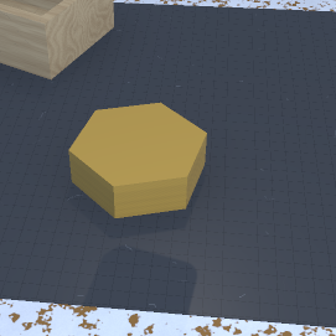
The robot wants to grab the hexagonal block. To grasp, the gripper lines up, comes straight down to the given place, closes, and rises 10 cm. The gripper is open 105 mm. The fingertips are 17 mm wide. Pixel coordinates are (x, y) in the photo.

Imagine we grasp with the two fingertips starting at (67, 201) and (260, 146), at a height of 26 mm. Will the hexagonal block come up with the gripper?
No.
